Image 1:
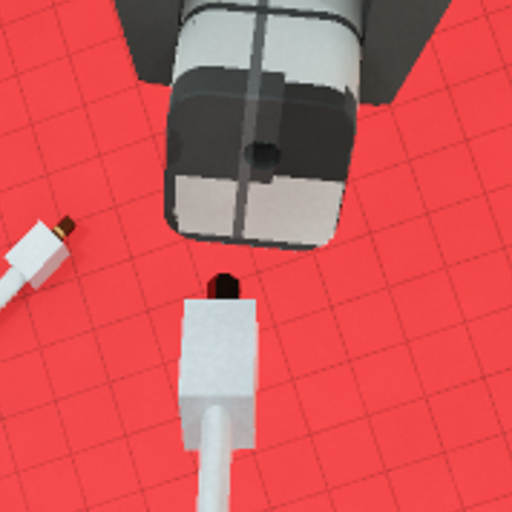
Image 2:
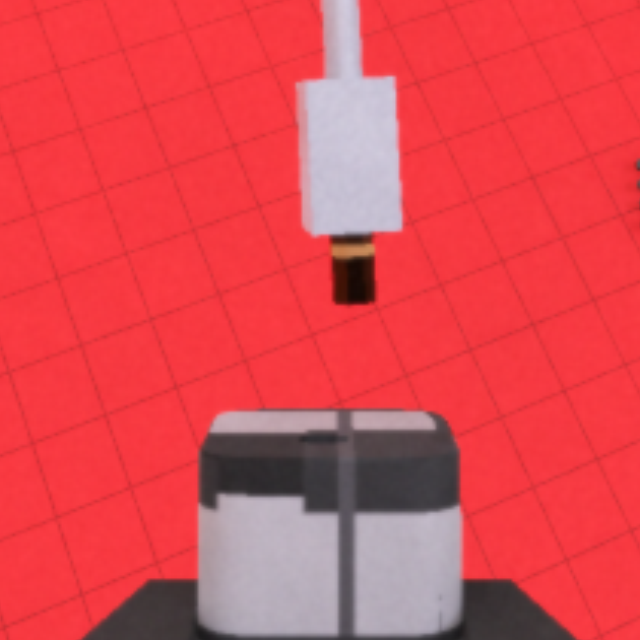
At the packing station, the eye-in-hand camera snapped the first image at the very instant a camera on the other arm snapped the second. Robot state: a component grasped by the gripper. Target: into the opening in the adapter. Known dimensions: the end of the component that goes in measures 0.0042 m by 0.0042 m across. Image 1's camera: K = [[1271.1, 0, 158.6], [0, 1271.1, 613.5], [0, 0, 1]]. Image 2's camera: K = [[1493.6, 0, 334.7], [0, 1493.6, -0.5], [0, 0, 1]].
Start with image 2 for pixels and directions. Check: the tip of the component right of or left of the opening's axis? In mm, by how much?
Right, 3 mm
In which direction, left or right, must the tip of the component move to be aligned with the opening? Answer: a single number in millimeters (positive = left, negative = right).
3
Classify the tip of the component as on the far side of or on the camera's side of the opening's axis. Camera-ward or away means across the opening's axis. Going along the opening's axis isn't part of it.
Far side
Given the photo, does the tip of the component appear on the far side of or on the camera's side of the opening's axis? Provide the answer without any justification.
Far side
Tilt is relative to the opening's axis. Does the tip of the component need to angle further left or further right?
Further left
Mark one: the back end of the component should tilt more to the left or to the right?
right
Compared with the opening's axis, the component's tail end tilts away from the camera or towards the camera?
Towards
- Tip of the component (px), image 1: x=224, y=284
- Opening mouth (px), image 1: x=261, y=155
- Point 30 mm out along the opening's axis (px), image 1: x=242, y=346
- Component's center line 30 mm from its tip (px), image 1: x=214, y=476
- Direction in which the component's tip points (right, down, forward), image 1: [0.06, -0.87, 0.48]
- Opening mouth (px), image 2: x=324, y=438
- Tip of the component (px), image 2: x=354, y=302
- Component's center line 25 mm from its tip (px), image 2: x=342, y=51
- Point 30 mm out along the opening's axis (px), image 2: x=324, y=109
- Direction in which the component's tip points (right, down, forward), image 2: [0.05, 1.00, -0.07]
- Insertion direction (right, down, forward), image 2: [0.00, 0.99, -0.10]
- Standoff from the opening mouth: 11 mm
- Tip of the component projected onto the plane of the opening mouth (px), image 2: x=354, y=416
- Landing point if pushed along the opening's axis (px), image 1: x=231, y=220
